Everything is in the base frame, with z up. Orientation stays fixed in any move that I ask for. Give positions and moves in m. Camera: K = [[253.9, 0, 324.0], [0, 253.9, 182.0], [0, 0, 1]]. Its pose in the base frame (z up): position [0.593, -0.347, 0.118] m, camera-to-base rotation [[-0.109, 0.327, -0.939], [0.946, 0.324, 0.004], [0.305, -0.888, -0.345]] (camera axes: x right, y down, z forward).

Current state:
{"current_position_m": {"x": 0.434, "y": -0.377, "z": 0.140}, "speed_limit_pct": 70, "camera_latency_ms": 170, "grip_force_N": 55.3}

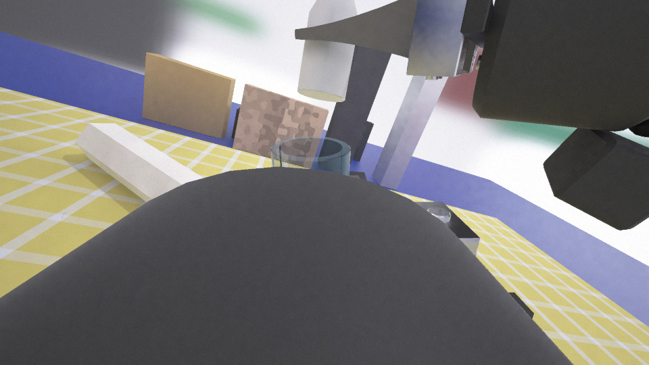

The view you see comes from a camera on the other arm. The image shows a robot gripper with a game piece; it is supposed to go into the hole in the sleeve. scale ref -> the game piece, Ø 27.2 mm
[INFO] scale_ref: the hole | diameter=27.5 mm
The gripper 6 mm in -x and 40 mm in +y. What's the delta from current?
{"x": -0.006, "y": 0.040, "z": 0.000}
